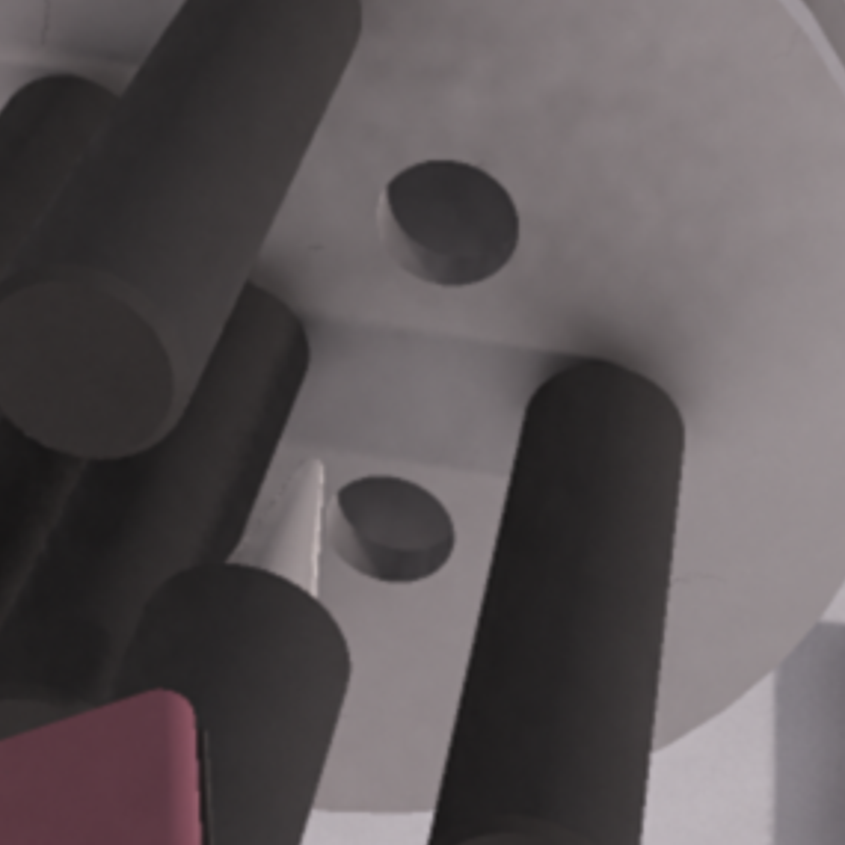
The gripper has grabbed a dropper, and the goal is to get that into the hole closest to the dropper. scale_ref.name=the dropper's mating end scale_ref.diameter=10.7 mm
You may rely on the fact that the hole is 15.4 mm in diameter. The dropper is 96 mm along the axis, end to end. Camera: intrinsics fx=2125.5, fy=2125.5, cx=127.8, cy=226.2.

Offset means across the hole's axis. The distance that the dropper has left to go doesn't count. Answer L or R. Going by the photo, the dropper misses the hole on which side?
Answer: L
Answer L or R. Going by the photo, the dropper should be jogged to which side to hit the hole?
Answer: R
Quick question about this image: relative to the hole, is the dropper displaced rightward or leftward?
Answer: It's displaced leftward.
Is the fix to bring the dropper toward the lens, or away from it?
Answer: Toward the lens, 4 mm.
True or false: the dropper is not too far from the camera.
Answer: False
